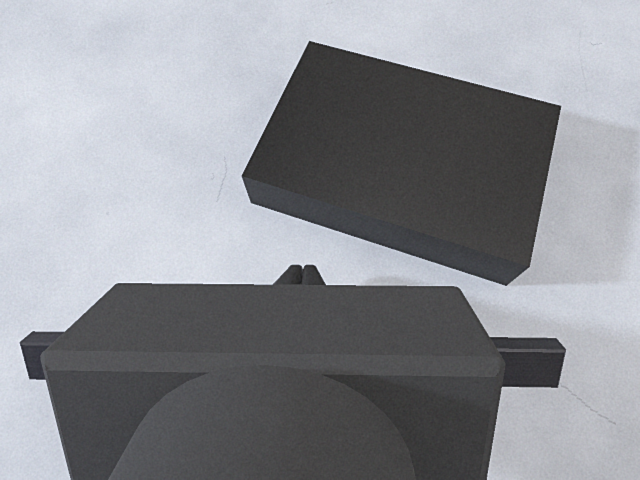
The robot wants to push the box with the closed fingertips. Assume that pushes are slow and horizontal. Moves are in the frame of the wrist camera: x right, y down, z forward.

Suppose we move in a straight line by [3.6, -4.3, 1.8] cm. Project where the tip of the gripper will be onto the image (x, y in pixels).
[396, 160]

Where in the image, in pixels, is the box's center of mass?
[401, 155]

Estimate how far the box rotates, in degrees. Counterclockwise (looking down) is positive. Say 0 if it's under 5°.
0
